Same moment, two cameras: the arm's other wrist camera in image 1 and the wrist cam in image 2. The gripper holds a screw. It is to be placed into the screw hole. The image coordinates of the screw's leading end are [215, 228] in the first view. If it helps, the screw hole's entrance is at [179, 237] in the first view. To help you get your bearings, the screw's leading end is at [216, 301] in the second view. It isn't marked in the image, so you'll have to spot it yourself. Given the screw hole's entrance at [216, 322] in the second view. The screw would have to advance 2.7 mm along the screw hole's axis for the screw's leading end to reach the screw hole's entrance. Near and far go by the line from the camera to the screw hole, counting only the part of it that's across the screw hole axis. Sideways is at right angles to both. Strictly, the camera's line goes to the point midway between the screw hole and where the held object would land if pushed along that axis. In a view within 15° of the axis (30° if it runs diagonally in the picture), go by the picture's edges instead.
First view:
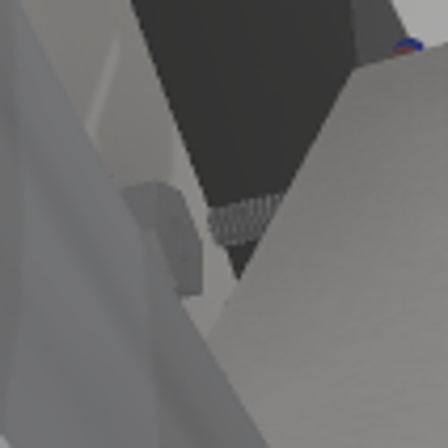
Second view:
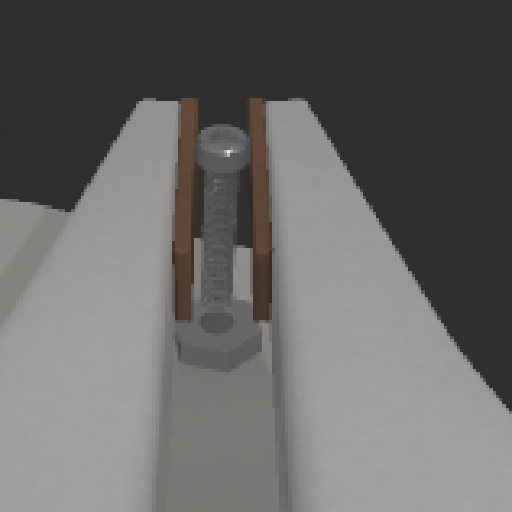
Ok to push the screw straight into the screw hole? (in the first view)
Yes. It's lined up and straight, so slide it straight in.
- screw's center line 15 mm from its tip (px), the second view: [221, 175]
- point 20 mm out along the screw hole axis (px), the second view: [216, 154]
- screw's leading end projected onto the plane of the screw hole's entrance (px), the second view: [216, 321]
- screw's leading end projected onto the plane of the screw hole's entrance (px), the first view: [179, 237]
